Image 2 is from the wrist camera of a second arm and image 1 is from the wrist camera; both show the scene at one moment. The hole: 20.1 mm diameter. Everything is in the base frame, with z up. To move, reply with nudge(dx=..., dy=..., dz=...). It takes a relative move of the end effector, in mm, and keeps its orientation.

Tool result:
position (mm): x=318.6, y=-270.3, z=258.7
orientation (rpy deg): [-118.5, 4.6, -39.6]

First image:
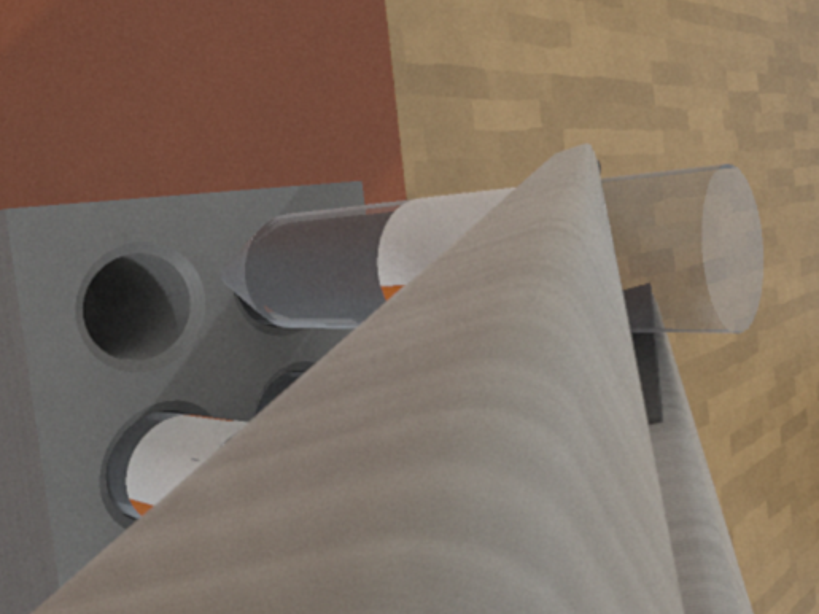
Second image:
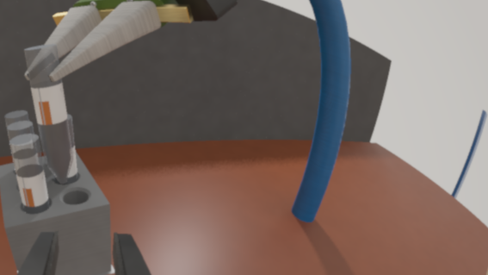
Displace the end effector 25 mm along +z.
nudge(dx=0.0, dy=0.0, dz=25.0)
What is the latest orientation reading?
[-118.5, 4.6, -39.6]
